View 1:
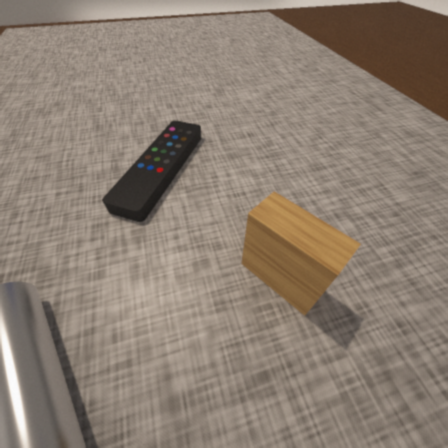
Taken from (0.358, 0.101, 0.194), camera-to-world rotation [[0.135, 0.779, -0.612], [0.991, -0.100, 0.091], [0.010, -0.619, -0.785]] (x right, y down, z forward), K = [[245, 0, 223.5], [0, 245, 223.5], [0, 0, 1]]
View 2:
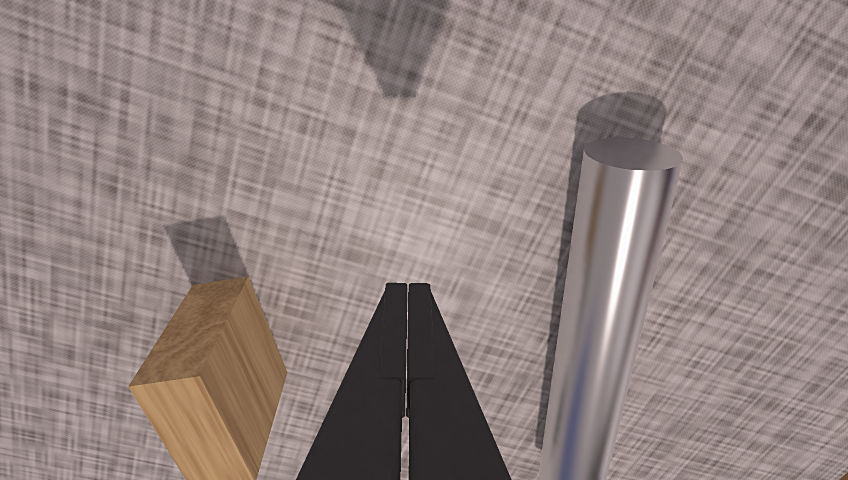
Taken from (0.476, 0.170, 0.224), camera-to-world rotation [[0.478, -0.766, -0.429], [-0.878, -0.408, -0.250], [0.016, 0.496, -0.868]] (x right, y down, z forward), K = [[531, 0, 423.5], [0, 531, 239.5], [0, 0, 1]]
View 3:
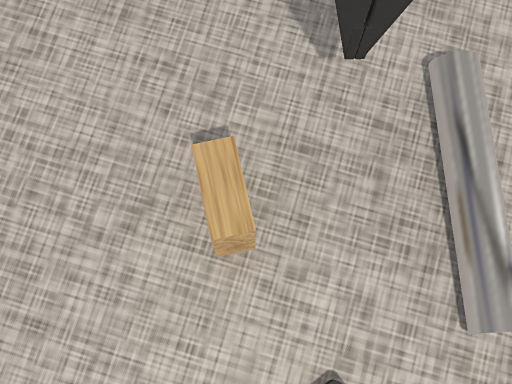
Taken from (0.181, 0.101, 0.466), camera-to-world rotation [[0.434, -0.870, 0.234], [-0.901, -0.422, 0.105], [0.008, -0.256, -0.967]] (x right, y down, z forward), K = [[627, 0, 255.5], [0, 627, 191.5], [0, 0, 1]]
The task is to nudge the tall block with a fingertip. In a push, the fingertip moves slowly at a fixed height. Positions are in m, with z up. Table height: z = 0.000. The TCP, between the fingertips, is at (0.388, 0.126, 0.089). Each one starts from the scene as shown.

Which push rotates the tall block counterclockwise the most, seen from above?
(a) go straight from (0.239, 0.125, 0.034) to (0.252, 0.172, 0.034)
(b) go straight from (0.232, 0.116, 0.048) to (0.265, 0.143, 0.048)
(b)
